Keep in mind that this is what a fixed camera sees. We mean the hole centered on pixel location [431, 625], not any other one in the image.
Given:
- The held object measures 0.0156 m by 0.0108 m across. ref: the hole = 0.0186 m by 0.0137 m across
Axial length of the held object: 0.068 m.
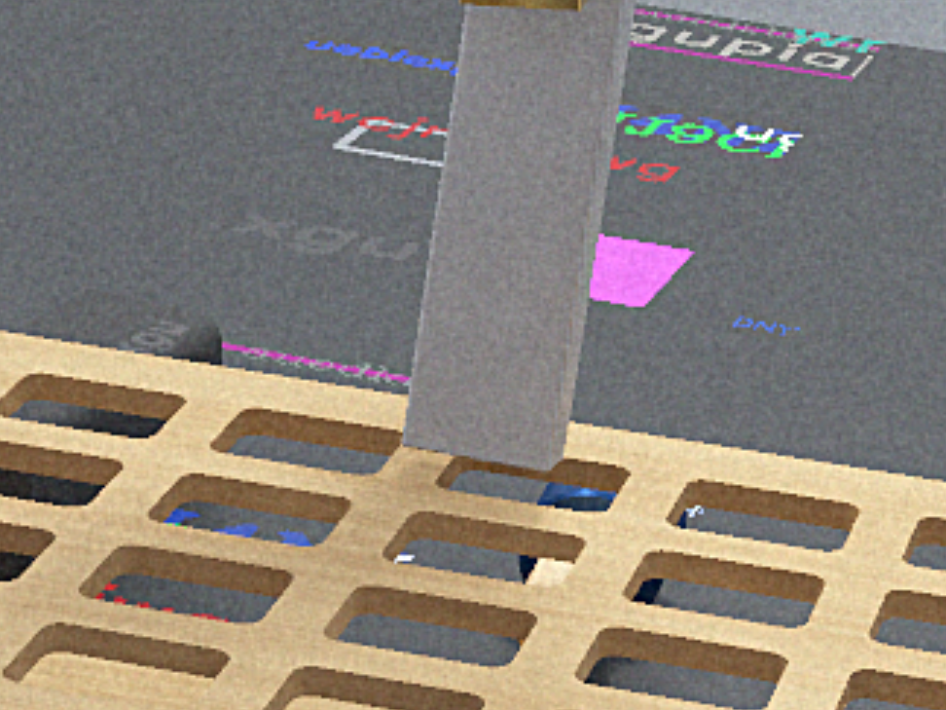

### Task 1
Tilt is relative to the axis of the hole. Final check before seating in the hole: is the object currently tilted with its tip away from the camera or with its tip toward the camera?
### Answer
It is tilted with its tip 13° toward the camera.
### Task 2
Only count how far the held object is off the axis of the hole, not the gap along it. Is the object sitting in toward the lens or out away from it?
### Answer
out
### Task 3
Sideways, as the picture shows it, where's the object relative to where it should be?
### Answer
Too far right
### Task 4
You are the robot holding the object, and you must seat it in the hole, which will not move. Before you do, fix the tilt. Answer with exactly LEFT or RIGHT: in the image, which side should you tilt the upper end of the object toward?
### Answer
LEFT
